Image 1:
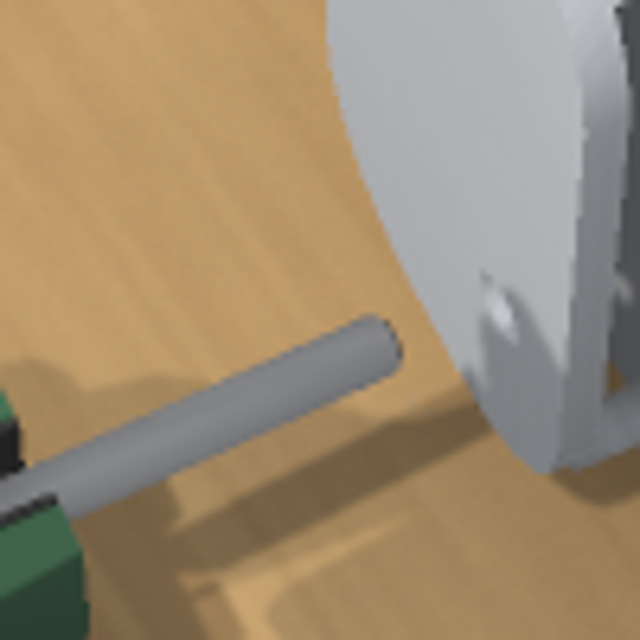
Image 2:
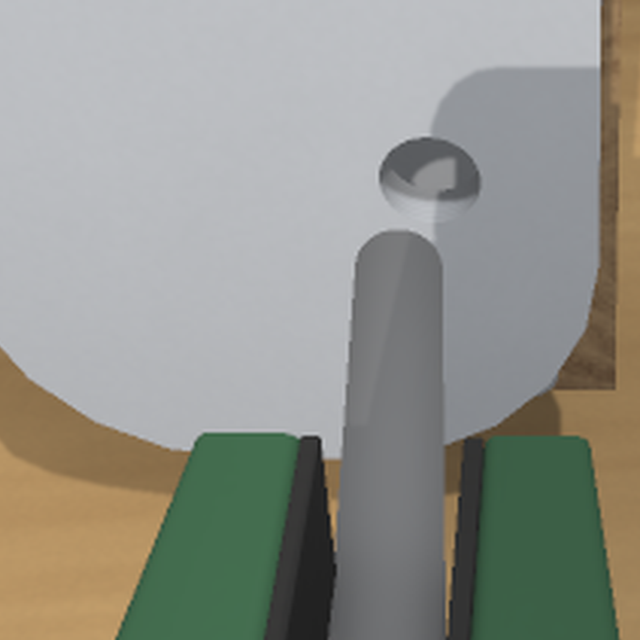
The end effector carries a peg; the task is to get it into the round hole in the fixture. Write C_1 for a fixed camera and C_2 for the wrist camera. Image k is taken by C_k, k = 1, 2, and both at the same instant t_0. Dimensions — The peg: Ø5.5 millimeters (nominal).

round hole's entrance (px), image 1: (499, 309)
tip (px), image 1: (389, 340)
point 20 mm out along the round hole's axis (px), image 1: (286, 402)
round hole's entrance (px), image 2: (429, 181)
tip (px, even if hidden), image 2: (399, 263)
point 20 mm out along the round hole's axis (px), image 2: (406, 370)
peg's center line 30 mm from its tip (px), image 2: (390, 540)
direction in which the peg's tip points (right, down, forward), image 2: [-0.09, -0.55, 0.83]
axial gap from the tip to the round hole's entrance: 0.0098 m
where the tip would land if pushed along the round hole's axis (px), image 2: (411, 176)
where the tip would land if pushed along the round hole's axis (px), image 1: (493, 295)
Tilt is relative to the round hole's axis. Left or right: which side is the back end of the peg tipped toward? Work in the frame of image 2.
Right
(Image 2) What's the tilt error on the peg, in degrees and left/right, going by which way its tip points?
3° left
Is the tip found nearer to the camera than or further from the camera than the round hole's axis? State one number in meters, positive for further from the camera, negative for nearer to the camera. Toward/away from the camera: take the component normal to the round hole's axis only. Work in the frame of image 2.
-0.0001
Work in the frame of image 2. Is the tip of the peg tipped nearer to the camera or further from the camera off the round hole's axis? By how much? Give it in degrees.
further, 9°
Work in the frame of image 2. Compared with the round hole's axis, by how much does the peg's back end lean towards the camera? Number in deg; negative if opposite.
9
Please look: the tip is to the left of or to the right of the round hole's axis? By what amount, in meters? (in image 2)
left, 0.0013 m
